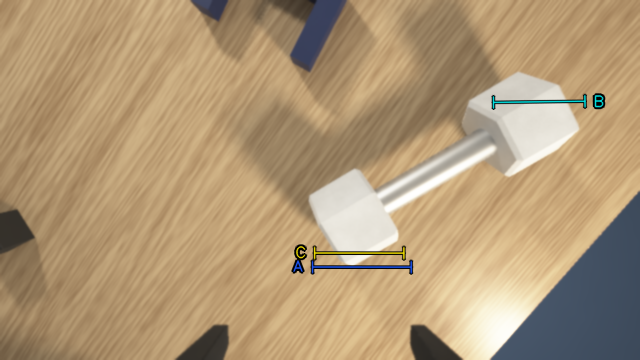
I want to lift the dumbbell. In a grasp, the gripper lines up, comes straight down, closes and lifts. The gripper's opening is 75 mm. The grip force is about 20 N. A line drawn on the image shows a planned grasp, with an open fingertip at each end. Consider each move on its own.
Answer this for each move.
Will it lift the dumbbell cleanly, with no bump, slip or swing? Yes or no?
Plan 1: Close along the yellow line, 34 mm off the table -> No
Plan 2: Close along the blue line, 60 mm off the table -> No
